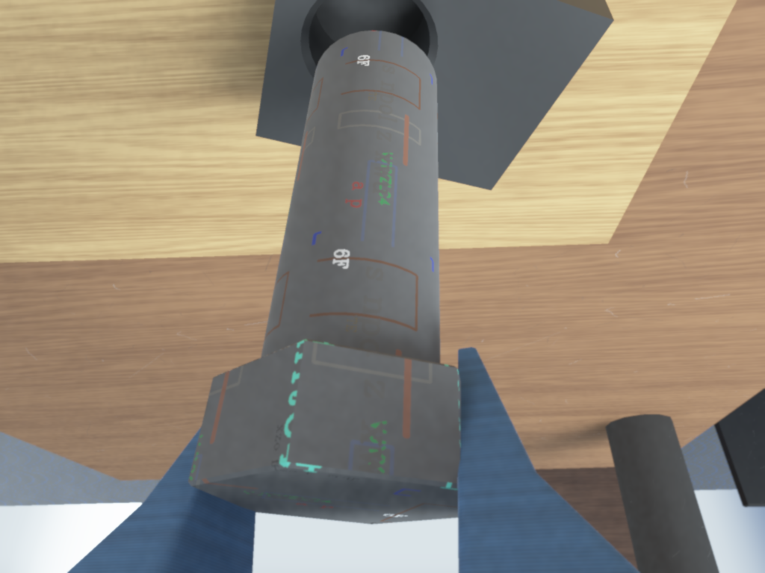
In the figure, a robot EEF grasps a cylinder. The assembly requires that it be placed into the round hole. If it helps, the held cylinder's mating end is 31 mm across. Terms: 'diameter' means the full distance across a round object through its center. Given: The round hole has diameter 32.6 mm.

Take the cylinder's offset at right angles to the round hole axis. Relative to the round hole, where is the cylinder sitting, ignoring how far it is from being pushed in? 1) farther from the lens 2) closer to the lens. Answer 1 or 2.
1
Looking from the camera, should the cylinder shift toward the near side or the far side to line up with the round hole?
Near side
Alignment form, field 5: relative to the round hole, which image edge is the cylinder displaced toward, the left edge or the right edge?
Right edge
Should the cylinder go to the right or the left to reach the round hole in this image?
The left
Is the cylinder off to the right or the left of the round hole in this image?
The right
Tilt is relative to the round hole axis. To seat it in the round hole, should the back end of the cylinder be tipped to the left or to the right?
right
